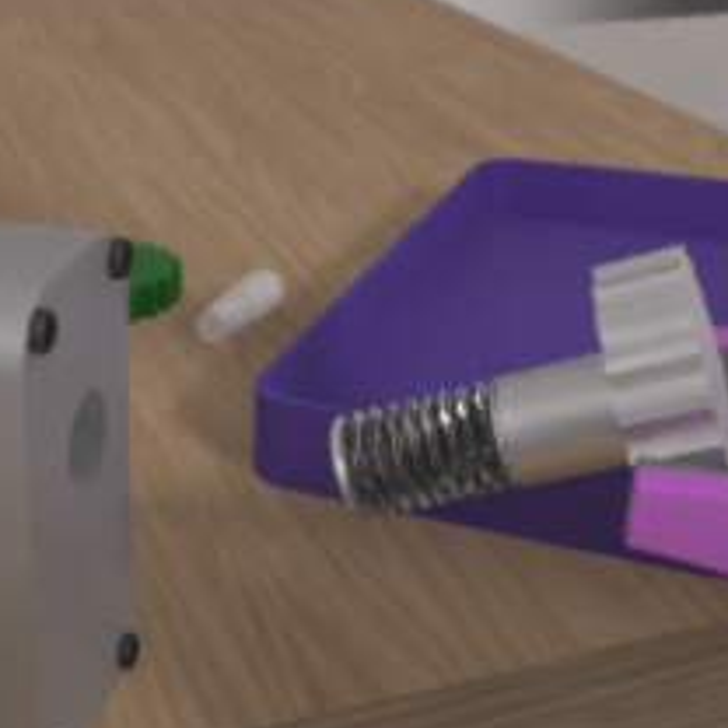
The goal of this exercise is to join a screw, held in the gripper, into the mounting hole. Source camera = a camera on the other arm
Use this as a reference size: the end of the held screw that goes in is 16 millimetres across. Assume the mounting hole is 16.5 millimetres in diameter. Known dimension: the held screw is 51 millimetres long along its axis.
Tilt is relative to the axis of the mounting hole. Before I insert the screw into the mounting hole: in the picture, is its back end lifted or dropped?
Lifted
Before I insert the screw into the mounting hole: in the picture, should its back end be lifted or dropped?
Dropped
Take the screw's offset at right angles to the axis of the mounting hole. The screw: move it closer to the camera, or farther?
Farther
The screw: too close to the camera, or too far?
Too close
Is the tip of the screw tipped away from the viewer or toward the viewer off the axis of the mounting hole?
away
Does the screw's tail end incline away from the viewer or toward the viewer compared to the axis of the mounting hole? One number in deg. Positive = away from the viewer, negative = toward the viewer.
-7
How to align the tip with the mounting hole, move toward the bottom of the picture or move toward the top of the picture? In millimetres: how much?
1.5 mm down
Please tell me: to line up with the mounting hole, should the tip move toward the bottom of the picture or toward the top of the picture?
down
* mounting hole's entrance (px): (88, 441)
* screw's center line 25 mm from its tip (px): (520, 429)
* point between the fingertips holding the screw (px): (642, 424)
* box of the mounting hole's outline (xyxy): [68, 389, 106, 493]
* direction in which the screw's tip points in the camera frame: [-0.87, 0.23, 0.43]
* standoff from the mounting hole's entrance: 42.1 mm
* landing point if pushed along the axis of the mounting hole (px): (79, 430)
